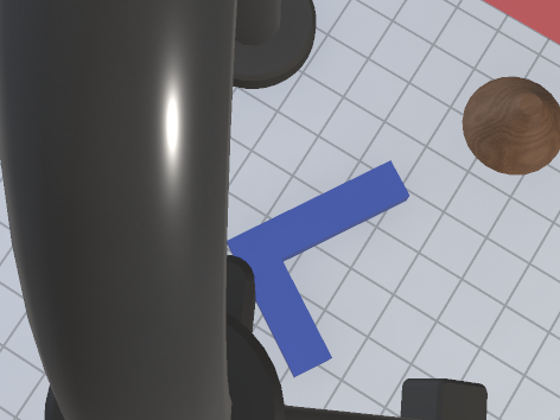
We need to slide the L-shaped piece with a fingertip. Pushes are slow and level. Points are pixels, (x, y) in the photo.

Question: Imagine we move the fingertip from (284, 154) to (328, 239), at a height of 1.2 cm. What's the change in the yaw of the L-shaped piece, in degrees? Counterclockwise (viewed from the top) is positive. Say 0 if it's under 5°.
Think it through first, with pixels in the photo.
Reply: In the photo, it goes mostly down.
The center of mass is at (307, 256).
The push's line passes right of the center of mass.
Pushing down, right of the center of mass, turns it clockwise.
Answer: -21
